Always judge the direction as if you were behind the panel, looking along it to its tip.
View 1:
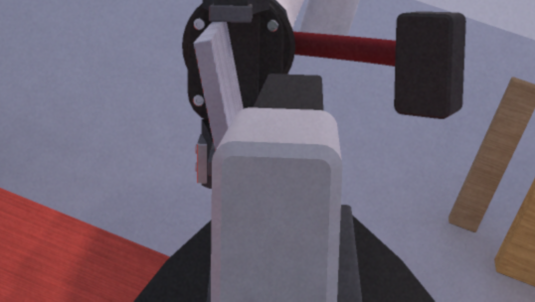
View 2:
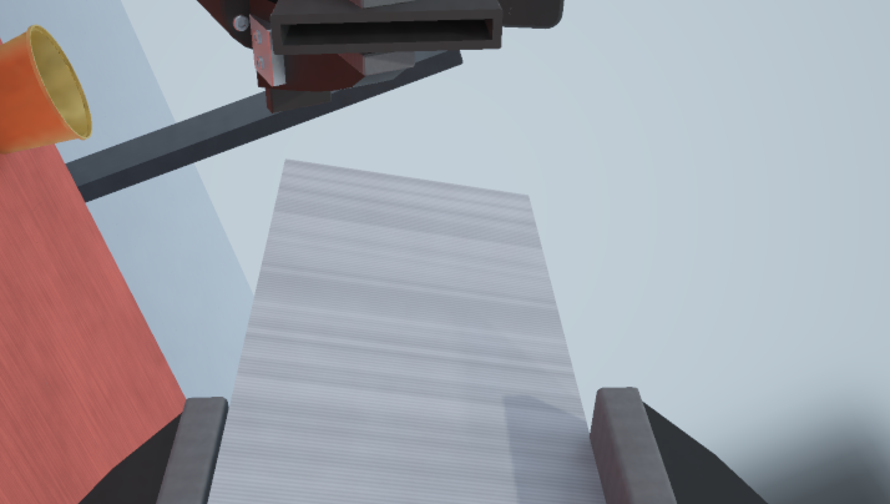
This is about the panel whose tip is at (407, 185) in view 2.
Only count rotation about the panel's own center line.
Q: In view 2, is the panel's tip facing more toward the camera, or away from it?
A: Away
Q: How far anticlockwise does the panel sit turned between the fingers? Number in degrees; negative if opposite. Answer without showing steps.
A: -12
